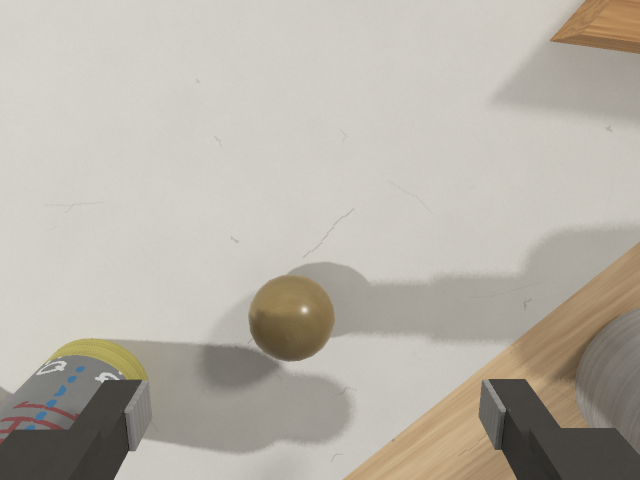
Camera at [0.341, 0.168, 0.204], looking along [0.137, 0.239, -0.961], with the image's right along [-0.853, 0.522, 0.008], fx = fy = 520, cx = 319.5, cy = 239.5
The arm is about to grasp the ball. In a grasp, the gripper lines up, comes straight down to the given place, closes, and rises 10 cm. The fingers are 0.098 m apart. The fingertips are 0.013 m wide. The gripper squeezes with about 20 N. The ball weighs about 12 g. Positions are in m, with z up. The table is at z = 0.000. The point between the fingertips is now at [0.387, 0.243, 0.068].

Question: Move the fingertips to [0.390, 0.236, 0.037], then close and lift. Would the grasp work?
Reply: No.

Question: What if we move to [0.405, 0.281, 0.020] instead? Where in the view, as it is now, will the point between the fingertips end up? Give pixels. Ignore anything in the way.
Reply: [326, 421]

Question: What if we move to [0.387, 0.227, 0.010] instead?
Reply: [295, 285]

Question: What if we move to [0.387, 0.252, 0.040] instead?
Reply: [329, 370]

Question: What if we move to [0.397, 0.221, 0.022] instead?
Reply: [262, 296]

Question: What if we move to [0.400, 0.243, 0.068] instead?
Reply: [279, 417]

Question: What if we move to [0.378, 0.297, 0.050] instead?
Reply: [416, 470]

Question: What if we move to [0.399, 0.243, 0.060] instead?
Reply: [285, 399]

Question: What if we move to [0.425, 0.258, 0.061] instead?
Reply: [240, 472]
